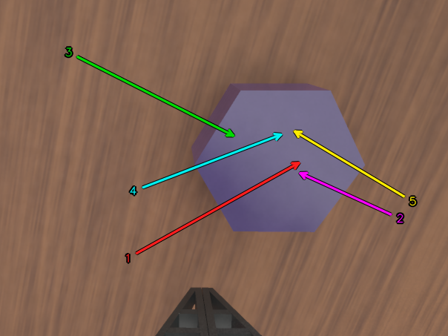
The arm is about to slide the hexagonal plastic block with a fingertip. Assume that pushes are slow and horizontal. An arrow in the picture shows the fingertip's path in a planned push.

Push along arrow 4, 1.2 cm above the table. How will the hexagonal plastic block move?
It slides, and turns clockwise by about 30° (seen from above).
